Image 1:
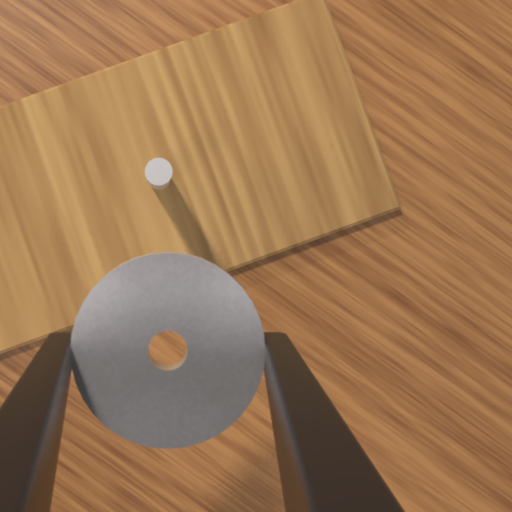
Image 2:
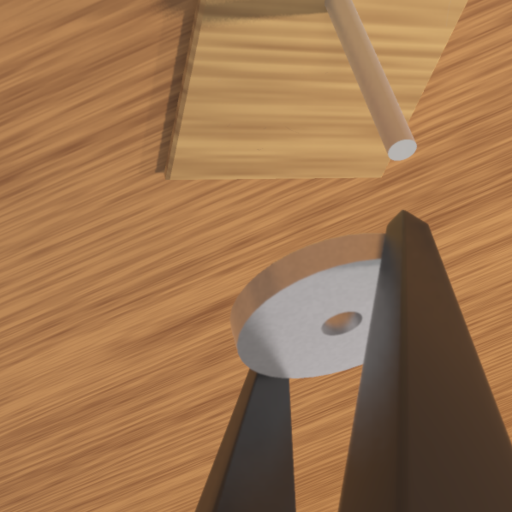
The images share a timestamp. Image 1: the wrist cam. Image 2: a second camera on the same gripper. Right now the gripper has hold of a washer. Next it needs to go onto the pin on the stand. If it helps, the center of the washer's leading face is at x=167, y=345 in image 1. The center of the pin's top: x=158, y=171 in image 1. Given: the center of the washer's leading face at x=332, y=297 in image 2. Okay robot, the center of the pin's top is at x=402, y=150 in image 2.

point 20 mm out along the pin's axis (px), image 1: x=158, y=167
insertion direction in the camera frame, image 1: [-0.01, 0.01, 1.00]
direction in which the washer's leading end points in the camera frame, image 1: [0.00, 0.02, 1.00]
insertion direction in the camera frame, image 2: [-0.30, -0.82, 0.49]
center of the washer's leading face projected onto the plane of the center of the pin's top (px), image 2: x=270, y=113
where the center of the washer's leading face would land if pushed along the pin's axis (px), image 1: x=166, y=314
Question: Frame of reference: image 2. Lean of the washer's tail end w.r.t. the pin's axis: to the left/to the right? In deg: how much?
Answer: right, 1°
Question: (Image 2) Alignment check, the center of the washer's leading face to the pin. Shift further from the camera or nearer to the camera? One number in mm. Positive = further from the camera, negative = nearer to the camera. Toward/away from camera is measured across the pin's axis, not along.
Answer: 23.8
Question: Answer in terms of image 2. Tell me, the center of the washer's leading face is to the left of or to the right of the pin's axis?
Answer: left
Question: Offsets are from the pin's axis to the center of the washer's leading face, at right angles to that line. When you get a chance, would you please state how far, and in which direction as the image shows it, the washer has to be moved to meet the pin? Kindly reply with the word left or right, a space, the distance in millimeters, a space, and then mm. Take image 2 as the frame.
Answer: right 20.6 mm
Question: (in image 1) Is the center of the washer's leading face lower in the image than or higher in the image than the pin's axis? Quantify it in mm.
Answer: lower, 31.4 mm
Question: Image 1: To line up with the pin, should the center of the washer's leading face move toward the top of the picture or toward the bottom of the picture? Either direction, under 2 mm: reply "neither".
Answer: up
